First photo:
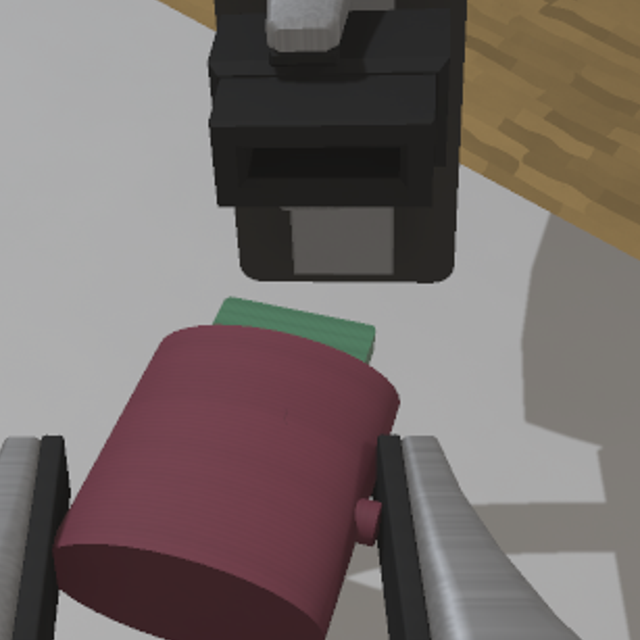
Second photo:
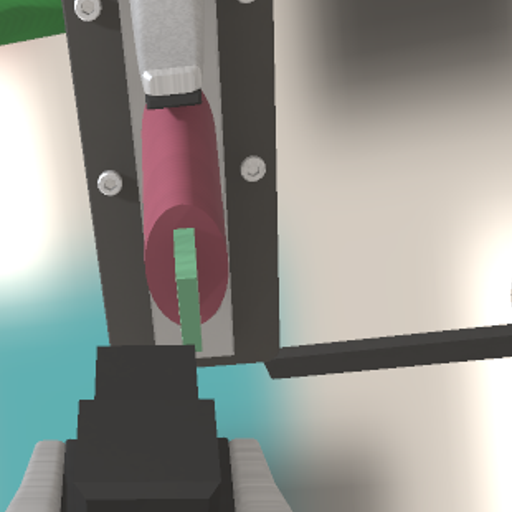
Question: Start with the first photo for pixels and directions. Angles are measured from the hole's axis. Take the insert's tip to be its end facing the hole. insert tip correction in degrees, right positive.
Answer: -10
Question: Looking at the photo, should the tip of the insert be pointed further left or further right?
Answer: It should be pointed further left.
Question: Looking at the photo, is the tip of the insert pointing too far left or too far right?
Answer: It's pointing too far right.
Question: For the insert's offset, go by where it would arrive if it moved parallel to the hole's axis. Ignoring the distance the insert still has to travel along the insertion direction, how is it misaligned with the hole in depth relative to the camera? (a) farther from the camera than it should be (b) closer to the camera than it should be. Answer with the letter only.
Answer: a
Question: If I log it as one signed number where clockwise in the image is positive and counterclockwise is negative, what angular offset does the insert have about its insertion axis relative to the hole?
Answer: 5°
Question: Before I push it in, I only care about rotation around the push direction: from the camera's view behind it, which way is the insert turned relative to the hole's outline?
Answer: Clockwise
